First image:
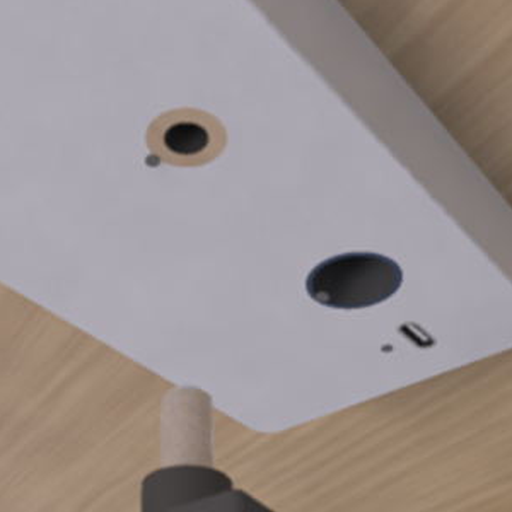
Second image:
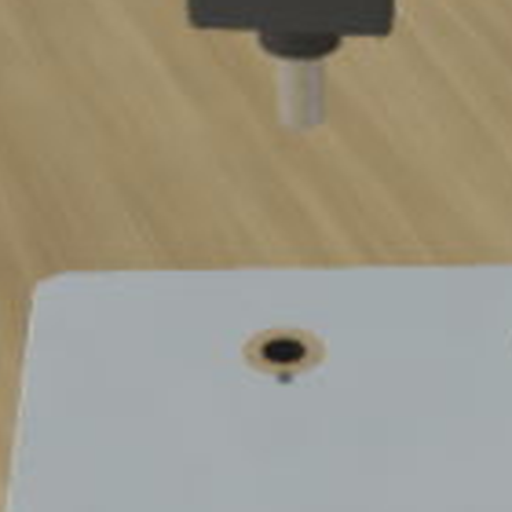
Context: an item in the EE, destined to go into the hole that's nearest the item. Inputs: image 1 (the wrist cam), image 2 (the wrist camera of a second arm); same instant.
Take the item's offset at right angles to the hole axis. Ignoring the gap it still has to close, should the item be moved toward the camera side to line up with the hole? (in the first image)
Yes
